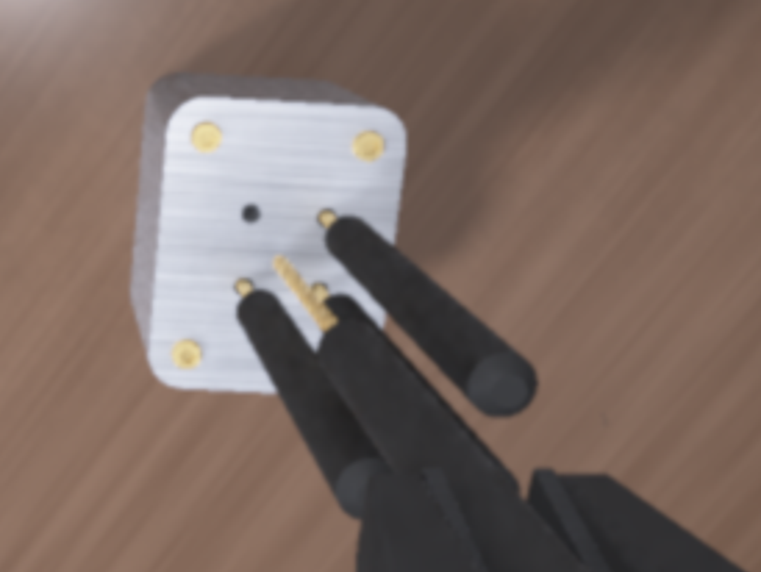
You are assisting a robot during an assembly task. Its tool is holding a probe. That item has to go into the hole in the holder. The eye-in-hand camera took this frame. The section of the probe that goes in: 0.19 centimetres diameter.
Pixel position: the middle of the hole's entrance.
(251, 213)
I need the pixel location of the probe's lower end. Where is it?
(275, 257)
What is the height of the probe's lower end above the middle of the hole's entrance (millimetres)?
21 mm
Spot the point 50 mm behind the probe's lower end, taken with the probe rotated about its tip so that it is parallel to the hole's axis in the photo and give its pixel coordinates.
(382, 395)
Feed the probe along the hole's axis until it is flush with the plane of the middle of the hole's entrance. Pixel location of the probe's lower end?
(247, 220)
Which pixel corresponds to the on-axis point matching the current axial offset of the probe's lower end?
(279, 249)
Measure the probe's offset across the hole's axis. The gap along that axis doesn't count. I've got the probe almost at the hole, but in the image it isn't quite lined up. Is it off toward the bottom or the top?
bottom
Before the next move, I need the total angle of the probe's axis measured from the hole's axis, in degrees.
0.2°
